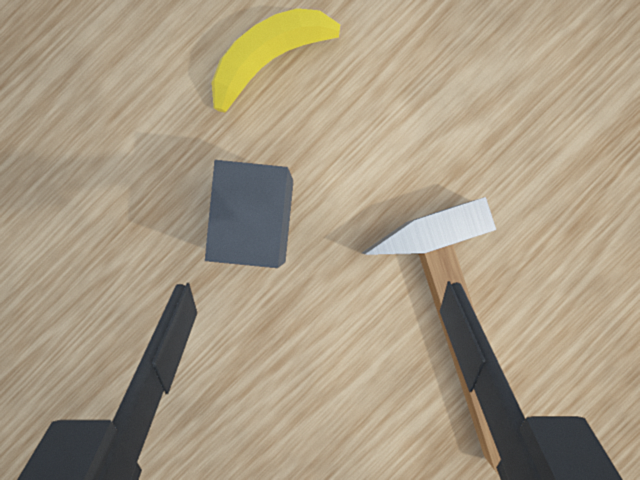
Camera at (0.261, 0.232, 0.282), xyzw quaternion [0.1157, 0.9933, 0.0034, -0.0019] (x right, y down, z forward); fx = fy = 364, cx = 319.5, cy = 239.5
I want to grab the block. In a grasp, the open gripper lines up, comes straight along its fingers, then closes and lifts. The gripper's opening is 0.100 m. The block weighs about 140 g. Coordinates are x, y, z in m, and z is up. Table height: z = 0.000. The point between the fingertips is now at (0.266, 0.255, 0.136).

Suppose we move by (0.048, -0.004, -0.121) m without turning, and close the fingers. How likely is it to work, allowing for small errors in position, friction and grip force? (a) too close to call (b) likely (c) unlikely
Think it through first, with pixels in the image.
Open fingertips: (186, 280) and (322, 280)
Their height above the table: 0.015 m
Way in: clear.
Between the pads: nothing. They close 0.007 m to the side of it.
Answer: c
